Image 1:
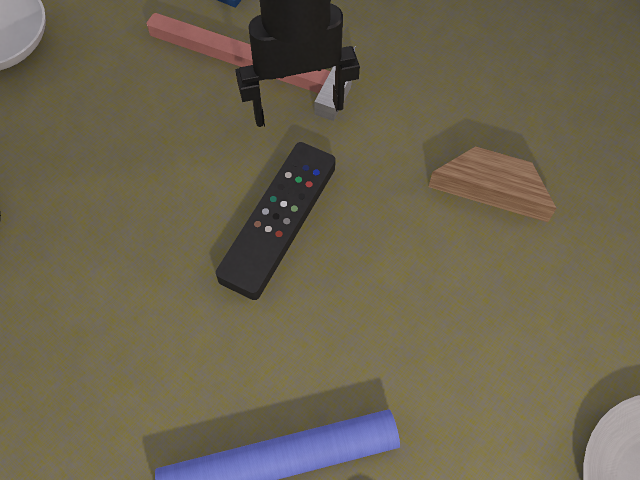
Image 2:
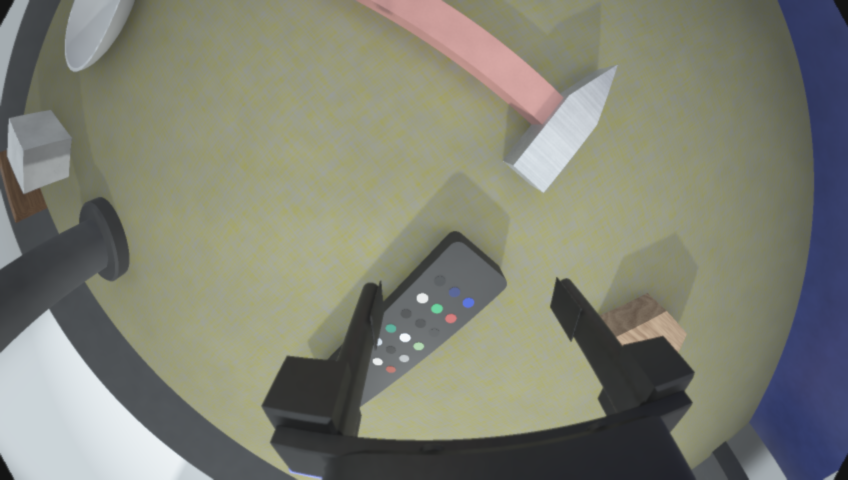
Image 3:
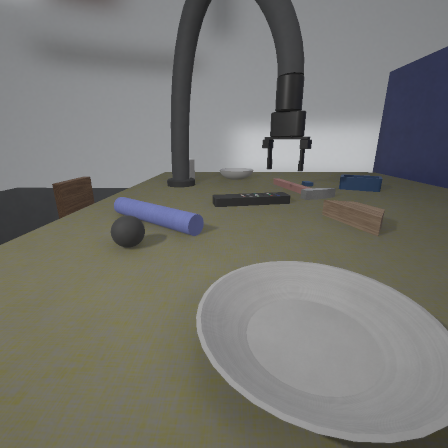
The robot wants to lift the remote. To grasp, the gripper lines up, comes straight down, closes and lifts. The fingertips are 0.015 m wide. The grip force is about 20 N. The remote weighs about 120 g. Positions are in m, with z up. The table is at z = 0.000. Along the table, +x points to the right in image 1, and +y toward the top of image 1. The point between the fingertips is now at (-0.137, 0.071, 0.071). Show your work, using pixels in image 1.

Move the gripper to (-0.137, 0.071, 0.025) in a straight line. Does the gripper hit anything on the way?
Path of the gripper's tip: (299, 113) to (300, 140)
Height above the table: 0.071 m to 0.025 m
Nothing is in the way.
Answer: No.
